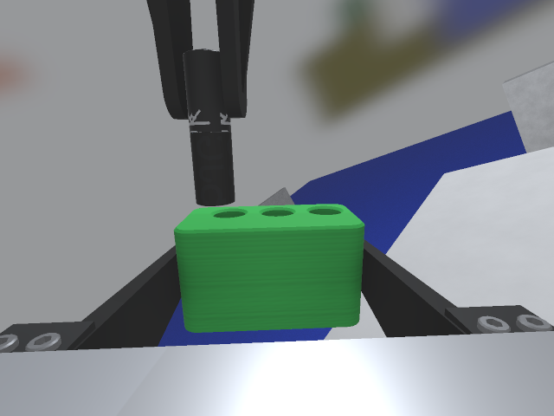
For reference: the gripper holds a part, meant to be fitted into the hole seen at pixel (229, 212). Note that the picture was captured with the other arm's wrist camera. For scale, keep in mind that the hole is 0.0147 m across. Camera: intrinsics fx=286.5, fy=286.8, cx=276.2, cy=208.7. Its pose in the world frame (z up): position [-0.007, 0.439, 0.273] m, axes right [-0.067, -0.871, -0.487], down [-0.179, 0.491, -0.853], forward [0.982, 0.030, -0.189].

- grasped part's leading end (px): (216, 202)
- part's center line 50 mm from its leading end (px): (205, 54)
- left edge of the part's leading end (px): (196, 203)
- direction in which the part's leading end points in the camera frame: [0.02, 0.97, 0.24]
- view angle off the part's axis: 78.0°
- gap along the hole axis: 10.0 mm
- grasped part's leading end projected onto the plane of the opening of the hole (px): (217, 228)
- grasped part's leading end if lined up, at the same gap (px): (228, 191)
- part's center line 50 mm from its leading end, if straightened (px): (205, 54)

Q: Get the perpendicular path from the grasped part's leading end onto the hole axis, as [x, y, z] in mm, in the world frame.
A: [22.6, -2.7, 0.1]

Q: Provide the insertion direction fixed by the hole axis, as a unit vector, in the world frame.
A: [0.06, 0.46, -0.88]

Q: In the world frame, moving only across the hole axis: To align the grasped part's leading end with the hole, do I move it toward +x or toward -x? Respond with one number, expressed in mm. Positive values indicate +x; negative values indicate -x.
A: 22.6

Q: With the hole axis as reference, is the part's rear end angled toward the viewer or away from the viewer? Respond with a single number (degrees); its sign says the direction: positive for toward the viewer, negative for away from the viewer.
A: 0.0

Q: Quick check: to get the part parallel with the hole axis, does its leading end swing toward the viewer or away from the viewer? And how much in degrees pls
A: 0.0°

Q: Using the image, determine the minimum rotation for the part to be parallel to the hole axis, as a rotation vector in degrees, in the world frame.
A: [0, 0, 0]

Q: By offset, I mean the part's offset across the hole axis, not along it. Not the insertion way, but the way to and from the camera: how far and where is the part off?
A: 22.1 mm too close to the camera

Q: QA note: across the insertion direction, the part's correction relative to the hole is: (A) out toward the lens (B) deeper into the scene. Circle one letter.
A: B
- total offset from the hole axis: 22.7 mm
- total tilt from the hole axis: 0.0°
